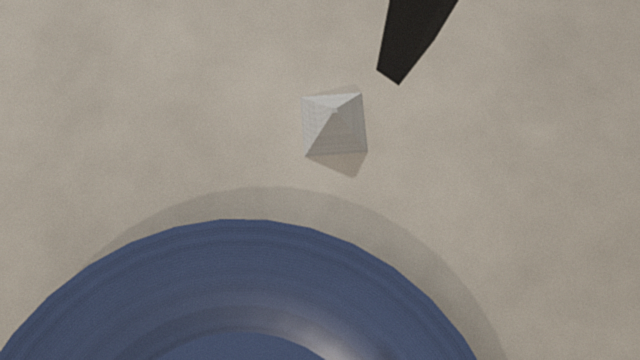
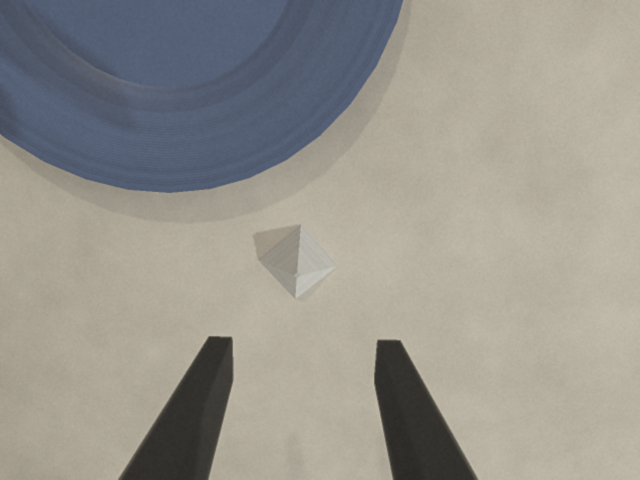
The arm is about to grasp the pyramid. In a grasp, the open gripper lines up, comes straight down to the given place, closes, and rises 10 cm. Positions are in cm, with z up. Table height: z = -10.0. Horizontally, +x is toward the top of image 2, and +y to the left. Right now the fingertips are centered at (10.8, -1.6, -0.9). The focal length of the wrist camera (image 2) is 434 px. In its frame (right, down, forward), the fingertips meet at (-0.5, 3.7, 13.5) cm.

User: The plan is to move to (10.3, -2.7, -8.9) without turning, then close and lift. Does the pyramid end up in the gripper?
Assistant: No

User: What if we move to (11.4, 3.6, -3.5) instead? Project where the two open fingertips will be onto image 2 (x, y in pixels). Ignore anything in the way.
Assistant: (100, 302) and (223, 305)

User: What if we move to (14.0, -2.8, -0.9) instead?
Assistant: (269, 258) and (422, 262)

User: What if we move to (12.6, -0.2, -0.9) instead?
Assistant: (183, 305) and (331, 308)

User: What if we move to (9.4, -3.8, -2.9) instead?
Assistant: (306, 359) and (426, 361)
